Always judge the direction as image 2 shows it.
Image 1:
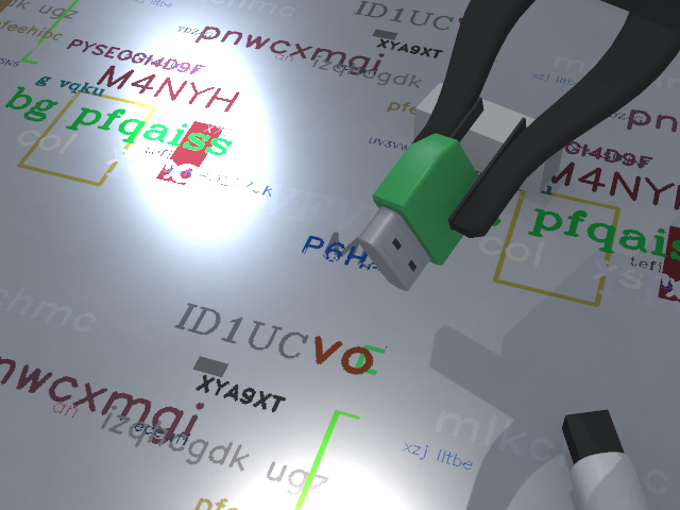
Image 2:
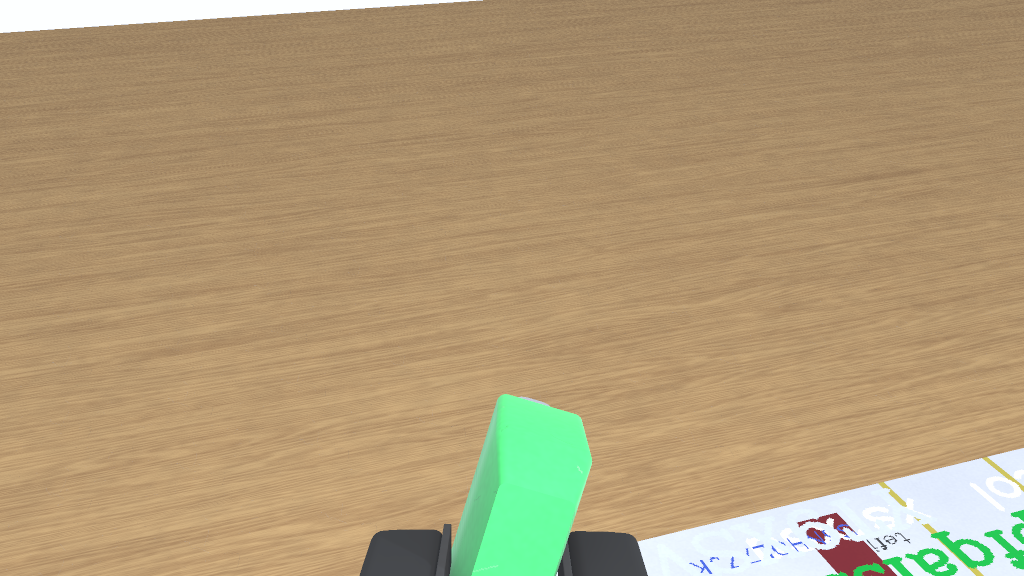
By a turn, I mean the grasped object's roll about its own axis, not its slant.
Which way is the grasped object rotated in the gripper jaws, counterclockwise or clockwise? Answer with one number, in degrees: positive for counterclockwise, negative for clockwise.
-16.0

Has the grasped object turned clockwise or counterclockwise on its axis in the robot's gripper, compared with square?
Clockwise
